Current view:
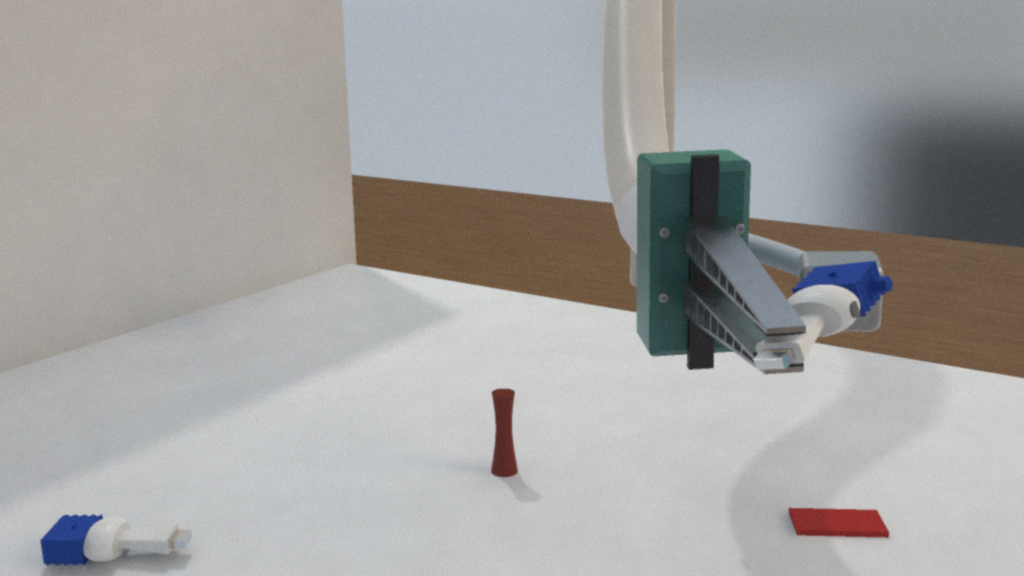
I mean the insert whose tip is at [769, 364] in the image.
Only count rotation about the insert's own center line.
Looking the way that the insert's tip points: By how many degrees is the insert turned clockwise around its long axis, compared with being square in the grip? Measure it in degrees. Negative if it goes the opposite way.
16
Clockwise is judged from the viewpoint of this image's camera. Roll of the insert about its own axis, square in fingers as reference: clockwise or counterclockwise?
Counterclockwise
